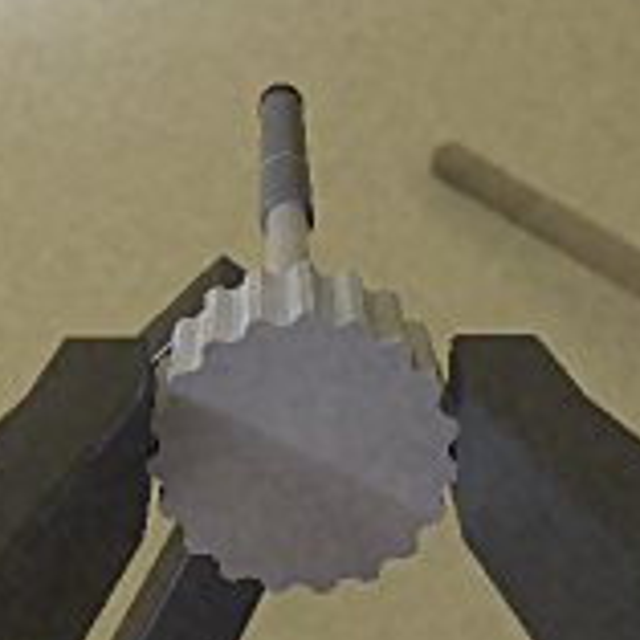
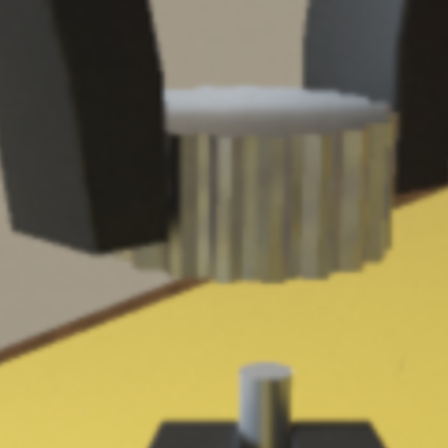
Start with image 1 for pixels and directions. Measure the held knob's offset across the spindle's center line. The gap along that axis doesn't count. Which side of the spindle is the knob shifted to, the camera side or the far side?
The camera side, 3.5 mm.
